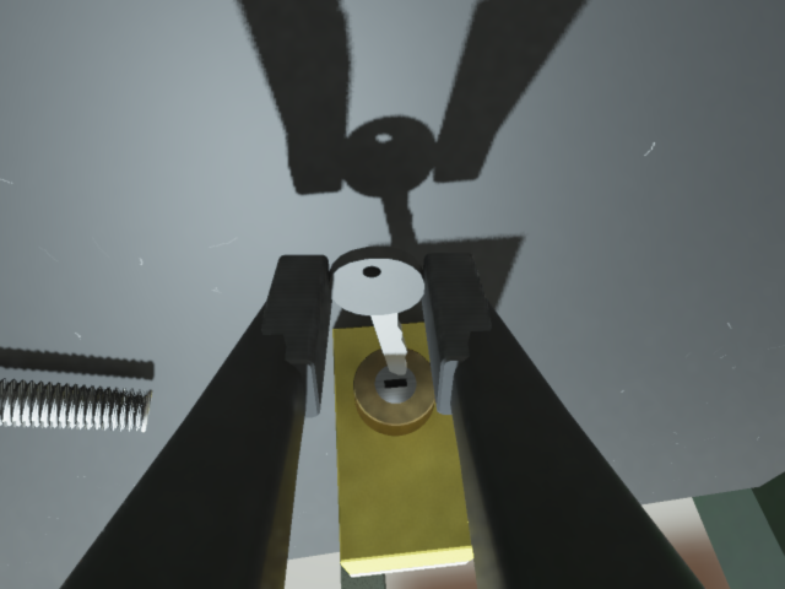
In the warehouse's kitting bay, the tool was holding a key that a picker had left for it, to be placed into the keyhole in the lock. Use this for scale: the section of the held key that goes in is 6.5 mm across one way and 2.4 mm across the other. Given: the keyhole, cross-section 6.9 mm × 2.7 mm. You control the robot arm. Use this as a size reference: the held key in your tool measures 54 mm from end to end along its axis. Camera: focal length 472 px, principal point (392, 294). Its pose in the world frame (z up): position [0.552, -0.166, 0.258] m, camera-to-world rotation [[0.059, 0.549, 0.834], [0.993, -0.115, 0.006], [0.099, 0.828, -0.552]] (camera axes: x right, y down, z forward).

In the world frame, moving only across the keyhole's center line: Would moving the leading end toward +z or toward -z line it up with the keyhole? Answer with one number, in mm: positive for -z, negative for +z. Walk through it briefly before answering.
Move to the right ≈ -1.5 mm, along [0.08, 0.98, 0.17]
Move further from the camera ≈ -2.1 mm, along [0.01, 0.17, -0.99]
z: -1.5 × 0.17 + -2.1 × -0.99 = 1.8 mm
=> -1.8
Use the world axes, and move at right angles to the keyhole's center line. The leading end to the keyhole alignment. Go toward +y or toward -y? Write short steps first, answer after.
Move to the right ≈ -1.5 mm, along [0.08, 0.98, 0.17]
Move further from the camera ≈ -2.1 mm, along [0.01, 0.17, -0.99]
y: -1.5 × 0.98 + -2.1 × 0.17 = -1.8 mm
=> -y
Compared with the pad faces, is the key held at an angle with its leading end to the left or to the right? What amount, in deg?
Right, 9°
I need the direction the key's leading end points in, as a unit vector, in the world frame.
[1.00, 0.08, 0.04]
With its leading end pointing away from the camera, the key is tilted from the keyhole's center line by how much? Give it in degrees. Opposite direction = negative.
-1
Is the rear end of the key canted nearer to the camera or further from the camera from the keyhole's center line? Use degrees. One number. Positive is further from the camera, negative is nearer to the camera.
+1
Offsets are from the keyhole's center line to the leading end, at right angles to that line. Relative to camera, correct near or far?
Near
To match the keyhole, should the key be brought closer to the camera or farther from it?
Closer
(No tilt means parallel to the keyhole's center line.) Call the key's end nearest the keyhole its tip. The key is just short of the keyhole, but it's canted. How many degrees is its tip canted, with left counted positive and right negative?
-9°
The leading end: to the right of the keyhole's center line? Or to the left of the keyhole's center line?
Right
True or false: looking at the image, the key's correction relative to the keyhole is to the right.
False
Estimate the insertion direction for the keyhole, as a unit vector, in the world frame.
[1.00, -0.08, 0.00]
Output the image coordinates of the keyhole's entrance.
(395, 383)
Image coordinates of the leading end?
(401, 371)
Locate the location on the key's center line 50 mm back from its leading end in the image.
(371, 265)
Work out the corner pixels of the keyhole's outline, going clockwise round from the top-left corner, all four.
(383, 380), (406, 378), (407, 386), (384, 388)
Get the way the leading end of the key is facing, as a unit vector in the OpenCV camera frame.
[0.14, 0.57, 0.81]
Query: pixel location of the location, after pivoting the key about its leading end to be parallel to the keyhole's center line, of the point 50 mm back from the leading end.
(410, 269)
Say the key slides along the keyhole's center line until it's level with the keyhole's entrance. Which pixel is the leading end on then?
(401, 377)
